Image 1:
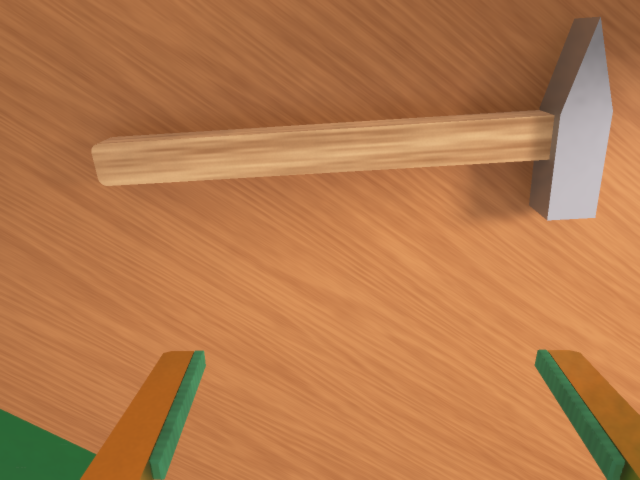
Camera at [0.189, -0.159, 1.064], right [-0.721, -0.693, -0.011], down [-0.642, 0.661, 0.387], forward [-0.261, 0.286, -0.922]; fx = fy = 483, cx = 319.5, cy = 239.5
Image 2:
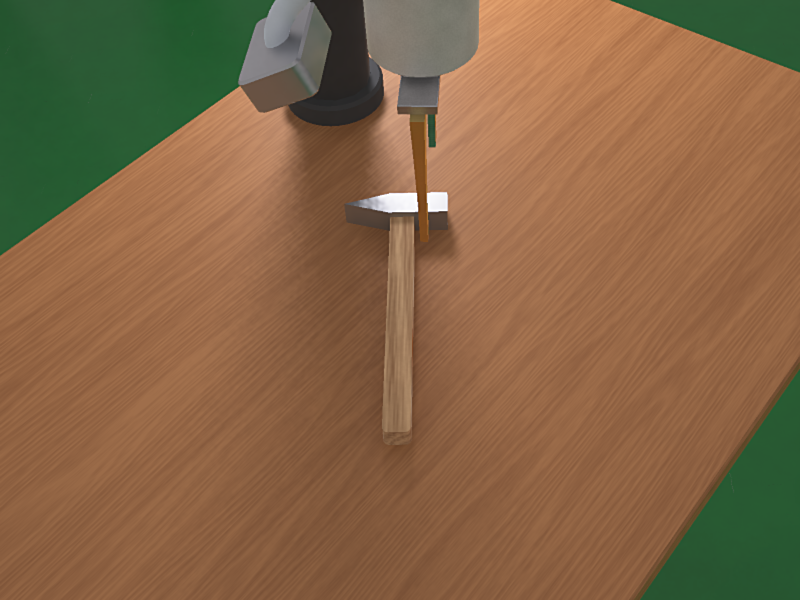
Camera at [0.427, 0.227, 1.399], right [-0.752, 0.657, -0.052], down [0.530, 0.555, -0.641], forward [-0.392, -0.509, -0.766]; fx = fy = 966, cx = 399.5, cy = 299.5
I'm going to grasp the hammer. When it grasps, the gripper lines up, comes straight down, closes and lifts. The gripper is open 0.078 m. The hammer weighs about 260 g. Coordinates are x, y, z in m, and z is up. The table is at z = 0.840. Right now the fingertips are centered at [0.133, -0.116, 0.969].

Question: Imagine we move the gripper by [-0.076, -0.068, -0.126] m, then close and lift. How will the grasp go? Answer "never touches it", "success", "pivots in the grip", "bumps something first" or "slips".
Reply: success

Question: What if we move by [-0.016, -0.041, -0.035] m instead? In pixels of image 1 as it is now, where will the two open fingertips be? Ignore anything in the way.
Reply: [365, 230] and [638, 229]

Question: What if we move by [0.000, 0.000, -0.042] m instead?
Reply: [235, 277] and [482, 276]

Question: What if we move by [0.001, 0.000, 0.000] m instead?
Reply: [201, 354] and [532, 354]
